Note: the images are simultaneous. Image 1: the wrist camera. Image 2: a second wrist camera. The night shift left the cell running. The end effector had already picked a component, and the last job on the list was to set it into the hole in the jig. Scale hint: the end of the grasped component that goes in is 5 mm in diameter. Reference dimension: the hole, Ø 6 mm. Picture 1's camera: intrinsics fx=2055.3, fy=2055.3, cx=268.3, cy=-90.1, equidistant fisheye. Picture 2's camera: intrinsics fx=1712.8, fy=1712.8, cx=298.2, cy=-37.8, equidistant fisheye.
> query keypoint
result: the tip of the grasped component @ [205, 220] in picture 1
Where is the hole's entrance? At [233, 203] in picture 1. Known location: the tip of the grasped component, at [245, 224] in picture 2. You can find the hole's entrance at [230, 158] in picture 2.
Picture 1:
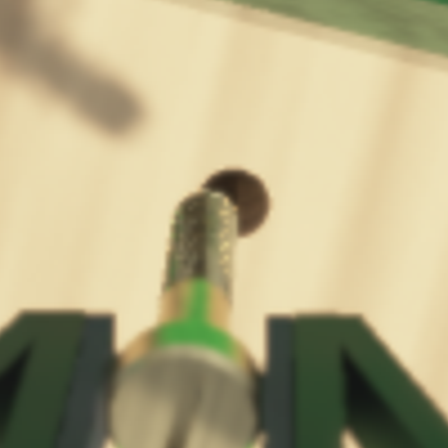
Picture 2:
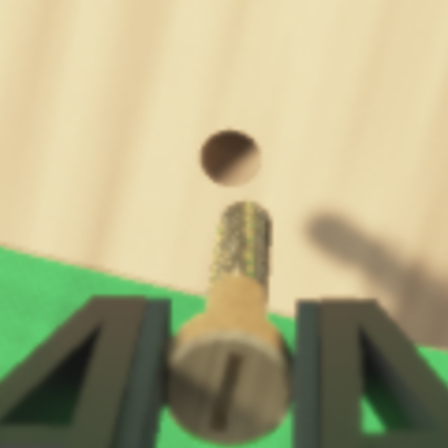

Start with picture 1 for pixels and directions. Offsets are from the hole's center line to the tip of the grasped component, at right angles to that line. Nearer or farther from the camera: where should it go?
farther
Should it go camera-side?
No.
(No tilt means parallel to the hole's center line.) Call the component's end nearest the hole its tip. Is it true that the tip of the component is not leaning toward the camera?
No
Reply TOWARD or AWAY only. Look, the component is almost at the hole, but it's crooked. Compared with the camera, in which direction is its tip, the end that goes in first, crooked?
TOWARD
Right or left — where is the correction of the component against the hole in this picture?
Right
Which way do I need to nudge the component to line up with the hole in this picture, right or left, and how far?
Right, 2 mm
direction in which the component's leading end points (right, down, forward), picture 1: [0.01, -0.20, 0.98]
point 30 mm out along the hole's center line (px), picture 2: [212, 299]
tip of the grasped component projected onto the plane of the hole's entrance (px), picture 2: [250, 176]
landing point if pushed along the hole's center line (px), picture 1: [210, 181]
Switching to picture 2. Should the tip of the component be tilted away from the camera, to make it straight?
No
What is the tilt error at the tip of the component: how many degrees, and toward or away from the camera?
4° away from the camera
